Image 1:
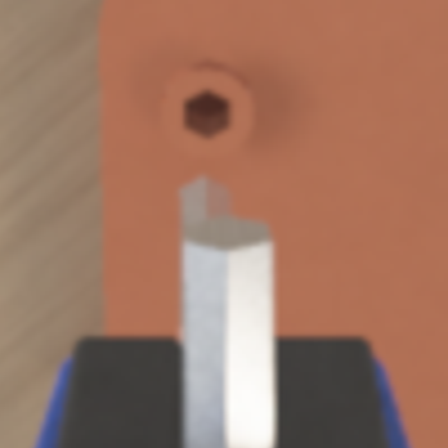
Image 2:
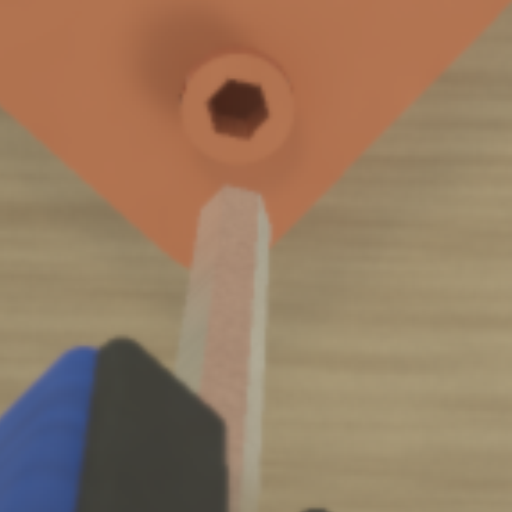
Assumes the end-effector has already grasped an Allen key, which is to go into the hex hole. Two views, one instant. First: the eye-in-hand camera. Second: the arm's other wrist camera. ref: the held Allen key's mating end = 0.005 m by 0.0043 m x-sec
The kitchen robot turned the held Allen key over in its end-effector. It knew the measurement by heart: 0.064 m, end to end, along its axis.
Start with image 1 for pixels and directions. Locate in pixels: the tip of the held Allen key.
(204, 201)
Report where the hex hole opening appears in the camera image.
(207, 114)
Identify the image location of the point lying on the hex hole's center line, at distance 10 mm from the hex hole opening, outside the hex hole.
(206, 150)
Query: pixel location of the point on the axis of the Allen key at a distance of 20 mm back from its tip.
(209, 293)
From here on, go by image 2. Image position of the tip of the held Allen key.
(235, 216)
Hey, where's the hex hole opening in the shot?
(237, 109)
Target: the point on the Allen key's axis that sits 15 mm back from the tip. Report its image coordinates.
(226, 303)
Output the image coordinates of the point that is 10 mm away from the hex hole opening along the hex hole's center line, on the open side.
(240, 144)
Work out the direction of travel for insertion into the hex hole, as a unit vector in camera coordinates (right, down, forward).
[-0.01, -0.17, 0.98]
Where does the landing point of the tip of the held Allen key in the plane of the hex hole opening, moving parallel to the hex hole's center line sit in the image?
(230, 117)
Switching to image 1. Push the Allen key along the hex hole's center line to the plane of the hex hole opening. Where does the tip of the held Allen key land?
(207, 105)
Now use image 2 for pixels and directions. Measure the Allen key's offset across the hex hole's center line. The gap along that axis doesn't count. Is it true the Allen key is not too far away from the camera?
No
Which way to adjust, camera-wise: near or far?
Near.
